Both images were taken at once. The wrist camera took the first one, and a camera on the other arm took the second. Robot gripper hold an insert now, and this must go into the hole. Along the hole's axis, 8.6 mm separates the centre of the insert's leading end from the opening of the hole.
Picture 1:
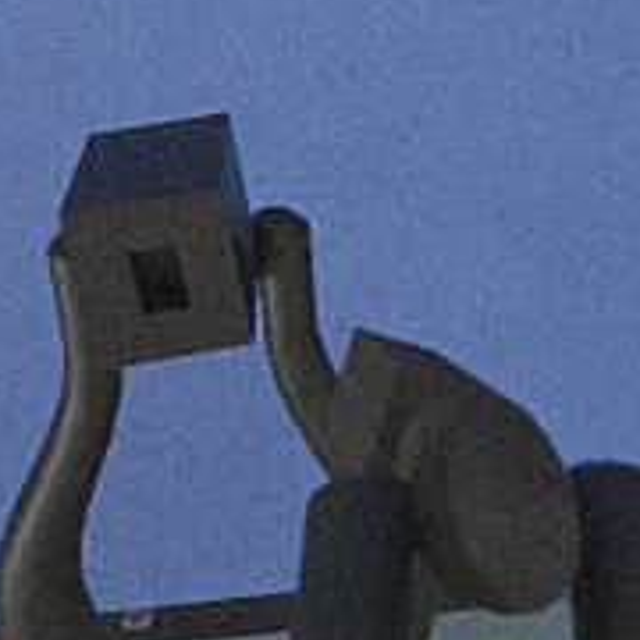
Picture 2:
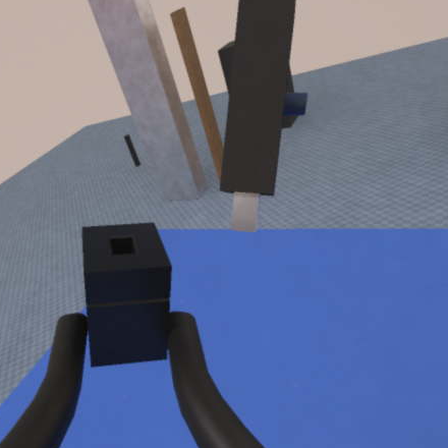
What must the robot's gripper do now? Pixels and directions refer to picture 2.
Tilt the insert's back end 23 deg toward the viewer, pivoting on its tip. Roll it 29 deg anticlockwise, as seen from its back end. Shift the insert 24.9 mm to the left and 6.5 mm away from the viewer. Then slide it straight in.

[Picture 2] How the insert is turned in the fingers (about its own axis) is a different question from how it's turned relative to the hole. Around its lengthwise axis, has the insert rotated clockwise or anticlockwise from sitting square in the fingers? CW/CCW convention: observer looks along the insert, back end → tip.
clockwise
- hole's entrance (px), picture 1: (159, 282)
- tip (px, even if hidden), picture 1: (371, 378)
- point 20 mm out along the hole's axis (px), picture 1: (142, 368)
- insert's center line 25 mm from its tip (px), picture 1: (402, 411)
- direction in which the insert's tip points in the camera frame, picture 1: [-0.24, -0.01, 0.97]
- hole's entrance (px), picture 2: (122, 244)
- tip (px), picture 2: (244, 230)
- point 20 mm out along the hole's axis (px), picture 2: (121, 158)
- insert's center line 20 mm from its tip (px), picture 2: (255, 124)
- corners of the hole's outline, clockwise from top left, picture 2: (109, 237), (132, 235), (136, 252), (112, 254)
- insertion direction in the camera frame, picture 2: [0.01, 0.88, 0.48]
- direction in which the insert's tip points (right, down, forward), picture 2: [-0.08, 0.99, 0.10]
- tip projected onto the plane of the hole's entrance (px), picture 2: (238, 267)
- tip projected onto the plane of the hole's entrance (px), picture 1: (367, 342)

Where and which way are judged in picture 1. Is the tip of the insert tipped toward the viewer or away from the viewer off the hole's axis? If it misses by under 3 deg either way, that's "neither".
away
